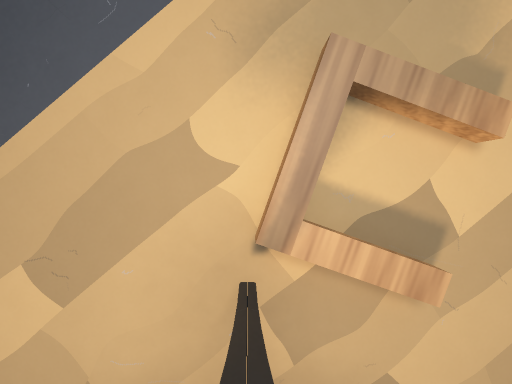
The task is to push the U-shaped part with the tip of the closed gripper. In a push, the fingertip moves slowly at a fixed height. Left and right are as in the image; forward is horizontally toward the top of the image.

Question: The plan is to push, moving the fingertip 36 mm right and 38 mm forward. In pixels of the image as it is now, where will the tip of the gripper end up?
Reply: [313, 215]

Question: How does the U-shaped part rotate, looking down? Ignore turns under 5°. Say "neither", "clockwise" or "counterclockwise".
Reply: neither

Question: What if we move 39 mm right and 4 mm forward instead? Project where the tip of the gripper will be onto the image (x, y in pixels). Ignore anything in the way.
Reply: [318, 276]

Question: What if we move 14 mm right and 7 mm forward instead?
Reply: [273, 272]
